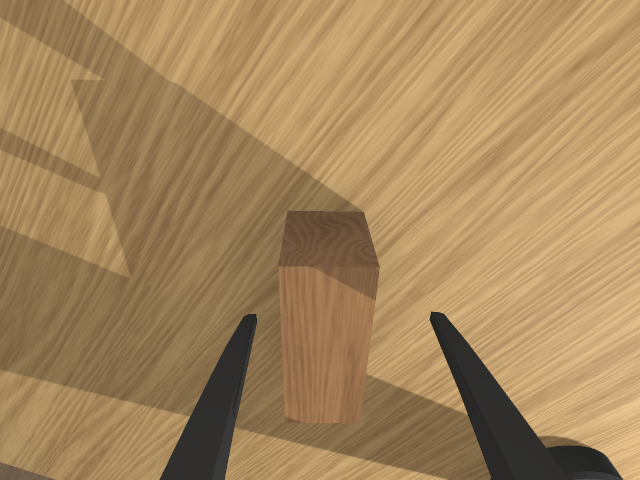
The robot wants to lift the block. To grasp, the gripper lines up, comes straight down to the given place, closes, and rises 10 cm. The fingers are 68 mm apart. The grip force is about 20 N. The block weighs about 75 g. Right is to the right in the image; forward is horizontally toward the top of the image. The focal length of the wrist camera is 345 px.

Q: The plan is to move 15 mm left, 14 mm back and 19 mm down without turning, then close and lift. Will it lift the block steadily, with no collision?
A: Yes.

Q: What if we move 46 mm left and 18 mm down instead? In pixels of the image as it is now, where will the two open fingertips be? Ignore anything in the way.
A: (157, 289) and (314, 288)
